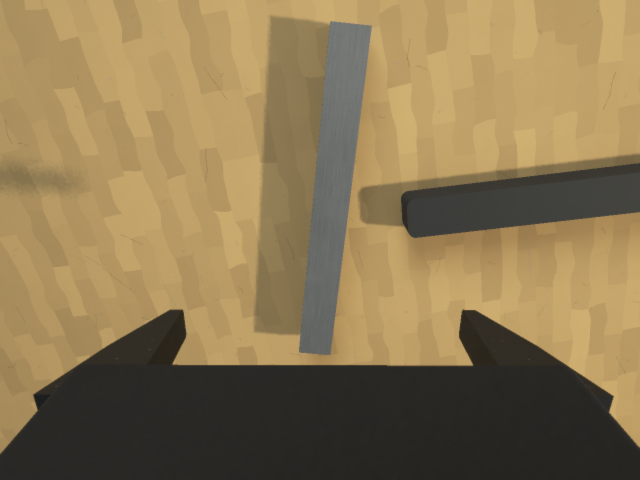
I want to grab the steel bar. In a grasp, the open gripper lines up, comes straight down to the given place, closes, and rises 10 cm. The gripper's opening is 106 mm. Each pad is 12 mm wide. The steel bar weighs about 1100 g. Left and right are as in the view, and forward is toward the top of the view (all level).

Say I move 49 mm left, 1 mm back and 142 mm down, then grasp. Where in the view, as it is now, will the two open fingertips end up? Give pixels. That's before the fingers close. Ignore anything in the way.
(176, 215) and (328, 215)

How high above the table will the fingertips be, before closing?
8 mm

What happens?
A finger hits the steel bar on the way in.
